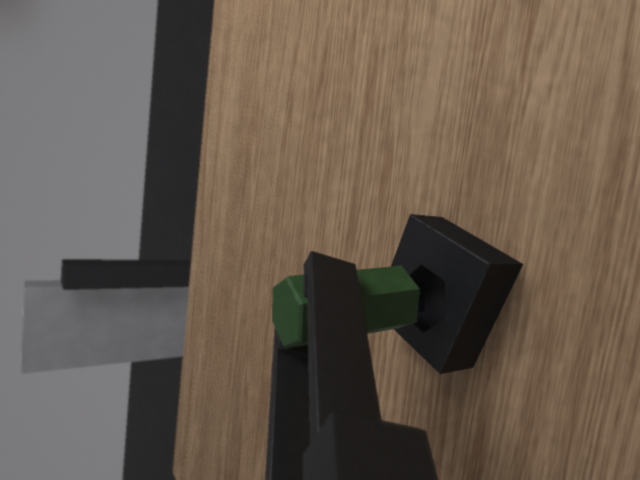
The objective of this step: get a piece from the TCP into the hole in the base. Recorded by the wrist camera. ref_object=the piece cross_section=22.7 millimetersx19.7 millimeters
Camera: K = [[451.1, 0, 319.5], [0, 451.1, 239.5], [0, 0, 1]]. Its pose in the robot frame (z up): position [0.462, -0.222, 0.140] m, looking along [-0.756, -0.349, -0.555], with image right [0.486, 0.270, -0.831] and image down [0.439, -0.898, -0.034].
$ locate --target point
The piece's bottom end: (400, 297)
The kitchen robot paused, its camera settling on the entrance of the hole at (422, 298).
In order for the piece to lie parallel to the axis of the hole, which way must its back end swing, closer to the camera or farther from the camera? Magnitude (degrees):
Closer, 4°
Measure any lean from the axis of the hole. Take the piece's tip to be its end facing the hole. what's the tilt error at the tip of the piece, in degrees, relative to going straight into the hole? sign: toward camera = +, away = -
+4°
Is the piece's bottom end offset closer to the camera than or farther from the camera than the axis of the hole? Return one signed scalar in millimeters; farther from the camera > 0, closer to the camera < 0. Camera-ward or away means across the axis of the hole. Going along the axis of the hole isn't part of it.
-1
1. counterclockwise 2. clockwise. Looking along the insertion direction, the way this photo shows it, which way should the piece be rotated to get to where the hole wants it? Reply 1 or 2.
1
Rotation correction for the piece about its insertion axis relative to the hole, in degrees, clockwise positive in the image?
-13
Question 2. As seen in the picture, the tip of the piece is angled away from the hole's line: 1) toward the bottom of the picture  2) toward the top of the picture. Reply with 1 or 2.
2
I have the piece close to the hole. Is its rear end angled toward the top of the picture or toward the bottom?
Bottom
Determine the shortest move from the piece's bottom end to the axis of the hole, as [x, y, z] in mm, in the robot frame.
[-0.1, -1.0, 0.0]
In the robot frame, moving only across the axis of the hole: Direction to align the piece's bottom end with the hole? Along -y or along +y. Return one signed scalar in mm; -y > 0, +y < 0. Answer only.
1
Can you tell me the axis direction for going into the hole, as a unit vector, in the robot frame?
[0.00, 0.00, -1.00]
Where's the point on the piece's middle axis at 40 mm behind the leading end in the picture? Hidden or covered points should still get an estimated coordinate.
(298, 311)
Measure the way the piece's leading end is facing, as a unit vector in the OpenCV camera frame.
[0.87, -0.04, 0.50]
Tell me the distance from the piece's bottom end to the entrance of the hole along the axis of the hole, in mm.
11 mm
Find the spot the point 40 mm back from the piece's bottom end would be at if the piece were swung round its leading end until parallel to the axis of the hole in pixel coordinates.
(302, 302)
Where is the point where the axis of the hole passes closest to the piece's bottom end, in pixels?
(399, 299)
